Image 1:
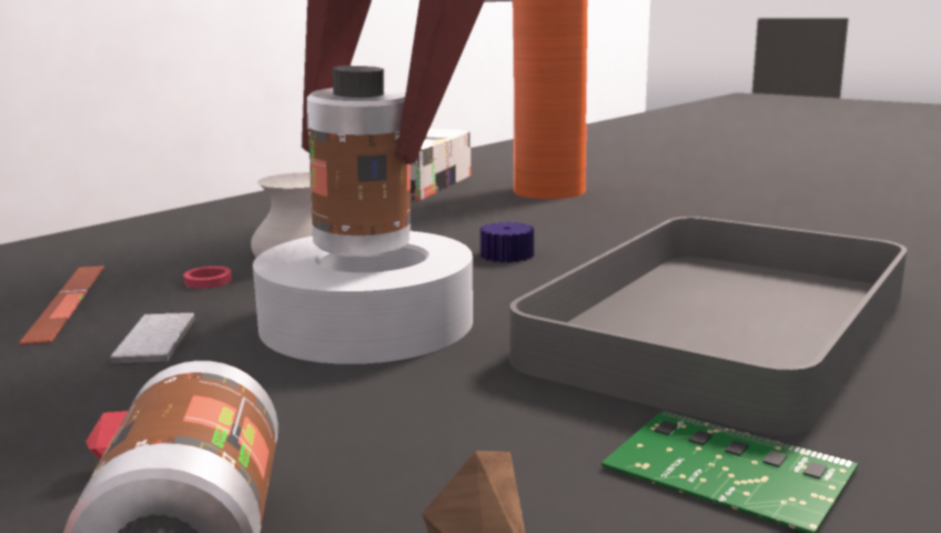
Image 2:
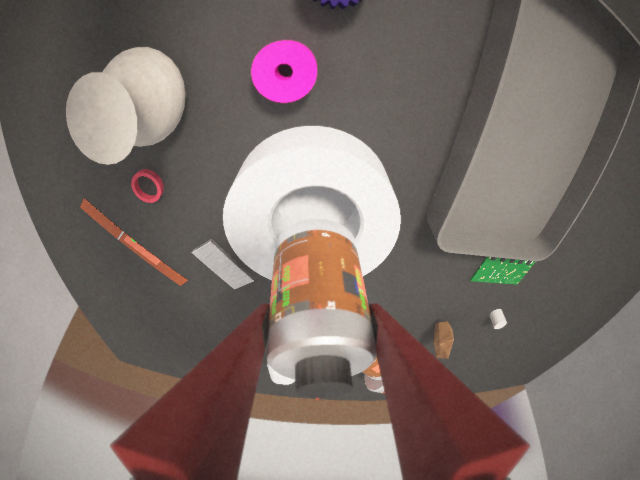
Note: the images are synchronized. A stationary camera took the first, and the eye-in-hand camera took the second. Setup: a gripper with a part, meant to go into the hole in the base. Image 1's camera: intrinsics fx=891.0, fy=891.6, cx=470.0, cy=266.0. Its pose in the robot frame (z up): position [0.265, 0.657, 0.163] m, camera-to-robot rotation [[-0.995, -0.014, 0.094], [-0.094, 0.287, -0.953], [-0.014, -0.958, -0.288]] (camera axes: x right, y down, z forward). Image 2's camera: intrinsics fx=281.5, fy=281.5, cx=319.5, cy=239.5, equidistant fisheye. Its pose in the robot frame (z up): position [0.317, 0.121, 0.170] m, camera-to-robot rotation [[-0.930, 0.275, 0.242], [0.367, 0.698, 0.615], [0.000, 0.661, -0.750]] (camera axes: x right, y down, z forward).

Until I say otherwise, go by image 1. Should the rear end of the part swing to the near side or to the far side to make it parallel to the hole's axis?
far side

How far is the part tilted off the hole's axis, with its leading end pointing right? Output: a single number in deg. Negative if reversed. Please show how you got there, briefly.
Leading end at (361, 242)
50 mm back along its center line: (359, 144)
If it were straight, that would be at (356, 144)
The difference has a component of 3.1 px right
At about 2.06 px/mm, that's 3.1 / 2.06 = 1.5 mm
Its rear end leans asin(1.5 / 50) = 2° that way, so its leading end points left
Answer: -2

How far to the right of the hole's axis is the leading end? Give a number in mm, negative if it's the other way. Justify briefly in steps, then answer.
Leading end at (361, 242), hole at (372, 255)
Gap along the axis ≈ 9.4 mm
Pushed straight in, it lands at (362, 260)
Its miss has a component of 10.3 px left
Scale that way ≈ 1.96 px/mm
Offset = 10.3 / 1.96 = 5.3 mm
Answer: -5.3

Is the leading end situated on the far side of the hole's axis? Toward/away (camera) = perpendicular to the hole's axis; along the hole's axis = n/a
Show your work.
Image 1: leading end at (361, 242), hole at (372, 255)
Image 2: leading end at (315, 248), hole at (315, 227)
Let g be the gap along the axis, d the offset away from image 1's camera, and s the offset to the right in image 1
s ≈ -5.2 mm
In image 1 it looks 7.0 mm out along the axis: 0.96 g + 0.27 d = 7.0
In image 2 it looks 12.9 mm out along the axis: 0.63 g - 0.64 d - 0.45 s = 12.9
Solving: g = 9.3 mm, d = -7.3 mm
Answer: no

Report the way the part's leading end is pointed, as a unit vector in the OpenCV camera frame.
[-0.02, 0.94, 0.33]

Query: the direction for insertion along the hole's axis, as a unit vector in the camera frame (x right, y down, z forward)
[0.01, 0.96, 0.29]

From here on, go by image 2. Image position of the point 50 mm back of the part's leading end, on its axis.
(319, 319)

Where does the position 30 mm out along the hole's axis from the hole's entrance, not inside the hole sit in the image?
(315, 262)

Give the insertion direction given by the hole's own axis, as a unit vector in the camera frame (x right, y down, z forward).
[0.00, -0.66, 0.75]

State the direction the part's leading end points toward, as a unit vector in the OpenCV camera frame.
[-0.05, -0.68, 0.73]

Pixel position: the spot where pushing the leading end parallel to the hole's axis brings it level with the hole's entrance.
(315, 238)
